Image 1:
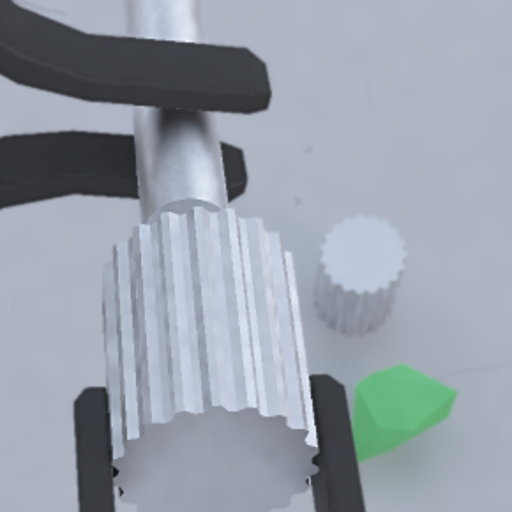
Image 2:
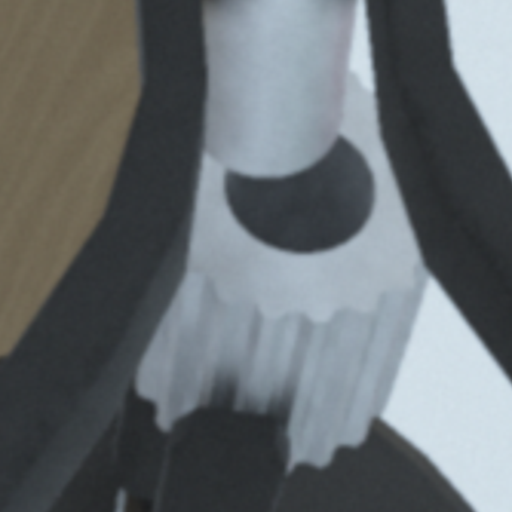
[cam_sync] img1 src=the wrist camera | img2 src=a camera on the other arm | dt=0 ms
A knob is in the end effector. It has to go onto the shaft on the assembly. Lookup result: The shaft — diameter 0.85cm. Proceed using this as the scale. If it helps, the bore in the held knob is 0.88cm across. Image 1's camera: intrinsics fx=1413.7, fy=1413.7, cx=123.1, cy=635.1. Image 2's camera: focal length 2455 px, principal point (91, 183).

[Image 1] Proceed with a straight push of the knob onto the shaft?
No. Swing the knob's back end 3.0 deg nearer to the camera, pivoting on its leading end. Move the knob 2.3 mm further from the camera. Then push it straight on.
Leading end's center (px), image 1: (197, 278)
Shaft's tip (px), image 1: (187, 234)
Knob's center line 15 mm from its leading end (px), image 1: (209, 409)
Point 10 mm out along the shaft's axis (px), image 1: (195, 309)
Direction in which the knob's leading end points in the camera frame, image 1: [-0.04, -0.87, 0.49]
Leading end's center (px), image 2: (299, 187)
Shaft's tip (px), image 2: (264, 109)
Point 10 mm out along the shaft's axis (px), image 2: (257, 199)
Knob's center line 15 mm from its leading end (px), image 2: (273, 306)
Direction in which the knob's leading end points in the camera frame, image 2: [0.04, -0.50, -0.86]
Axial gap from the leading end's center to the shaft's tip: 8.5 mm
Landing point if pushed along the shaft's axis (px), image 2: (308, 110)
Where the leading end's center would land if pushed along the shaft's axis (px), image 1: (190, 214)
